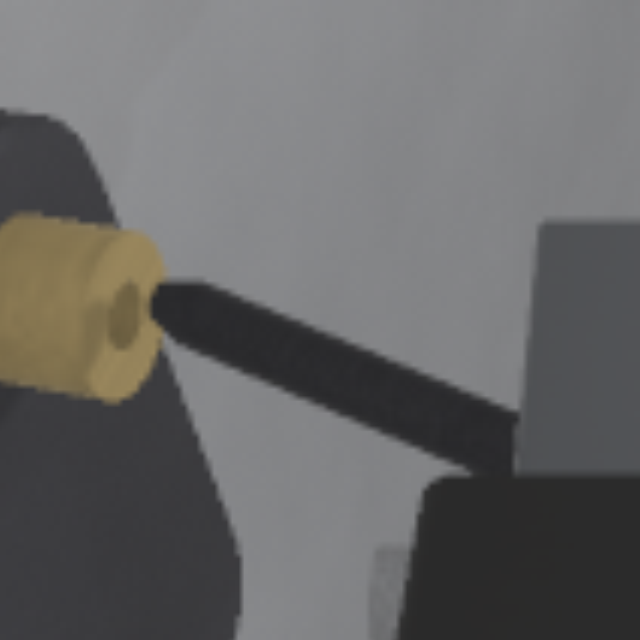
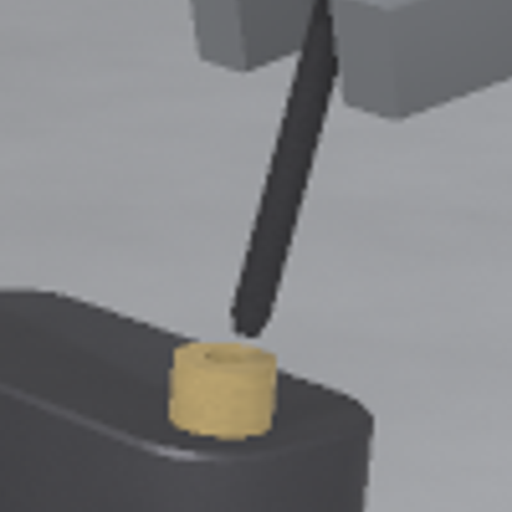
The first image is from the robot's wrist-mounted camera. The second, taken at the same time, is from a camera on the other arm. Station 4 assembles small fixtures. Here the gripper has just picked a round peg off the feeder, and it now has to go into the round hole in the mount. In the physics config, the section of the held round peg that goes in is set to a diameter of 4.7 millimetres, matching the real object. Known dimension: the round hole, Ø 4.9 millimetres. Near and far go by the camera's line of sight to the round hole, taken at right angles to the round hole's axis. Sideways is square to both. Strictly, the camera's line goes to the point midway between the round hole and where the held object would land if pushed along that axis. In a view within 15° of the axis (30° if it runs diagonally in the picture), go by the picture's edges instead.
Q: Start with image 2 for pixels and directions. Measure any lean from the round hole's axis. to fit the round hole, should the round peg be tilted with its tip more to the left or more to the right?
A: right

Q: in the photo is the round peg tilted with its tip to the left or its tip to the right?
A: left

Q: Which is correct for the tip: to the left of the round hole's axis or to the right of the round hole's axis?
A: right

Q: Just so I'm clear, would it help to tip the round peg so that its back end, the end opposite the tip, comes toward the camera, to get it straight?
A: Yes

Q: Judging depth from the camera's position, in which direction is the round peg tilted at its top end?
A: Away from the camera's position

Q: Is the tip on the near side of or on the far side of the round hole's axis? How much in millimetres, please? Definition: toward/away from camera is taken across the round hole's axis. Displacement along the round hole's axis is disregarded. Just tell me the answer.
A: near side, 1.6 mm

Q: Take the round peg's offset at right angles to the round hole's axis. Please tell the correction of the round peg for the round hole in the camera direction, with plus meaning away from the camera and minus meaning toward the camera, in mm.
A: +1.6 mm
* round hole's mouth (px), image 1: [125, 316]
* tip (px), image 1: [162, 301]
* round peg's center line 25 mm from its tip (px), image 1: [468, 431]
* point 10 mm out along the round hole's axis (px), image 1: [257, 339]
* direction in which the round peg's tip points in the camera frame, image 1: [-0.87, -0.36, 0.33]
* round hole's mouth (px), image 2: [225, 357]
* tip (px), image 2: [245, 334]
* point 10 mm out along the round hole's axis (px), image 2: [232, 279]
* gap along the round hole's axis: 3.6 mm
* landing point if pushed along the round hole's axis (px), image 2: [242, 362]
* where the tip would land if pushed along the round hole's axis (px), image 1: [114, 292]
